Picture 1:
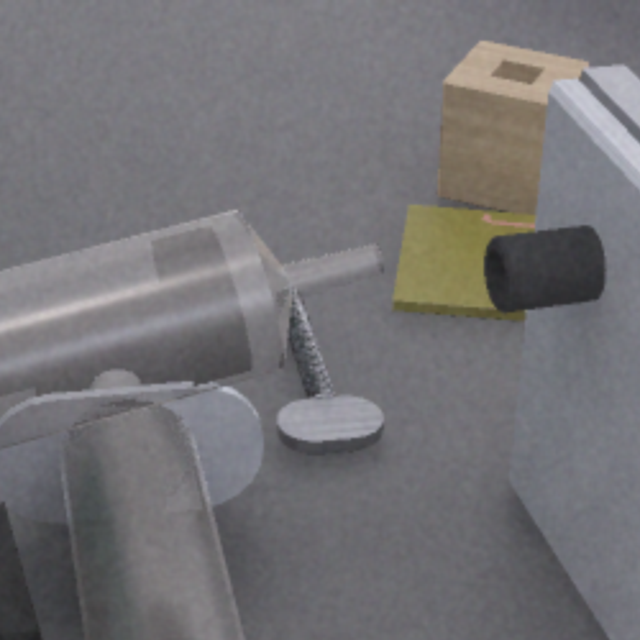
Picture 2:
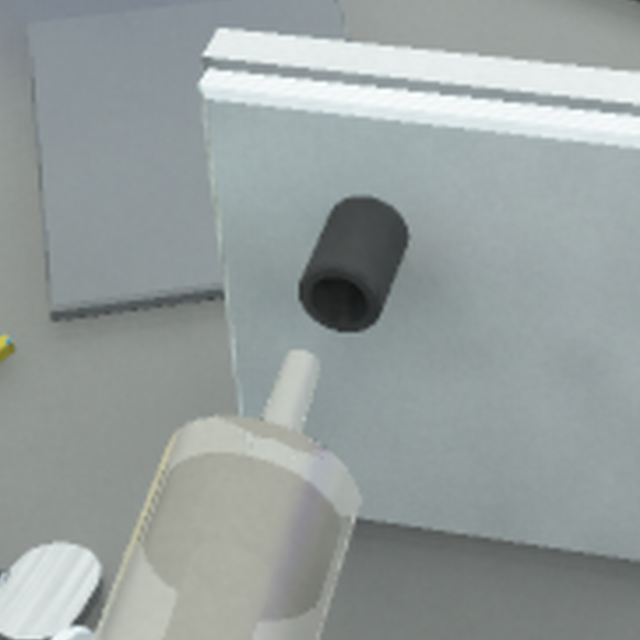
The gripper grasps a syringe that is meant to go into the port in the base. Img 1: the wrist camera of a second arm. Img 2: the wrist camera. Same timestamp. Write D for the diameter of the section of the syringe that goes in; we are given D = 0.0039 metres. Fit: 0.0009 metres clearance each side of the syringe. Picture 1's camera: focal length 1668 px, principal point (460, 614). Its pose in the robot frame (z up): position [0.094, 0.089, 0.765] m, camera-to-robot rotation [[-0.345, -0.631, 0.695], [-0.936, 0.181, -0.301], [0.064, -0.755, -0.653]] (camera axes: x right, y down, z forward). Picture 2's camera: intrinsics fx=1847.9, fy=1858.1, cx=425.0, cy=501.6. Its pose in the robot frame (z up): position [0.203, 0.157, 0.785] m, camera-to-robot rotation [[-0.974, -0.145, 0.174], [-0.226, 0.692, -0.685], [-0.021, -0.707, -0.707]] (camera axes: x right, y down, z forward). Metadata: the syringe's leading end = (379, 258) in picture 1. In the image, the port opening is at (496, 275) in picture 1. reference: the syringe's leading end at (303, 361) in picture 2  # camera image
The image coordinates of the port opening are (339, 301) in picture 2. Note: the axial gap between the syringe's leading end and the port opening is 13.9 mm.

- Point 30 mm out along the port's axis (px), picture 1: (230, 309)
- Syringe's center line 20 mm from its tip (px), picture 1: (197, 307)
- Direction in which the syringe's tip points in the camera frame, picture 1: [0.94, -0.30, 0.19]
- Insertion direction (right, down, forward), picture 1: [0.94, -0.18, 0.30]
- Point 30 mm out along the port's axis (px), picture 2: (248, 520)
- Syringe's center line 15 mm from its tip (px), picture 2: (257, 495)
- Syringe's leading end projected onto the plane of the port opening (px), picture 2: (343, 266)
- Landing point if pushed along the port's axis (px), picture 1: (501, 243)
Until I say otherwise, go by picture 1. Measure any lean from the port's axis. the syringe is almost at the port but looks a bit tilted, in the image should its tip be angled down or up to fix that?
its tip should be angled down.
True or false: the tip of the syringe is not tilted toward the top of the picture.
False
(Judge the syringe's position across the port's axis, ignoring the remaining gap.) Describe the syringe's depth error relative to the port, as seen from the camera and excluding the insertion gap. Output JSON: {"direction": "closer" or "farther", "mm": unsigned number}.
{"direction": "closer", "mm": 2.8}
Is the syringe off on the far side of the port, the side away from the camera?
No
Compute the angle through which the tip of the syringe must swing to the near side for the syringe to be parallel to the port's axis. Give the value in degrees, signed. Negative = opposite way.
-5
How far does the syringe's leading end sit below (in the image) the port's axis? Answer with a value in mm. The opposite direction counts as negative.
-3.3
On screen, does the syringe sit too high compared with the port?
Yes
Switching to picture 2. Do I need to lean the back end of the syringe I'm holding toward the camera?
Yes.
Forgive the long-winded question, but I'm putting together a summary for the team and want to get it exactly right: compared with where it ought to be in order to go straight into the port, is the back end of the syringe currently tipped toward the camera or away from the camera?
Away
